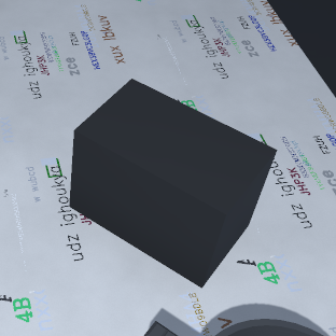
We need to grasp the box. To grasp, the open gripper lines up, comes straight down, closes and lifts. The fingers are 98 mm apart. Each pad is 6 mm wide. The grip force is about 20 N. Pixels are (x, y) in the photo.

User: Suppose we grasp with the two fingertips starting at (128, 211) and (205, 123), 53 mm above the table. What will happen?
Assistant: It's held firmly, and lifts cleanly.
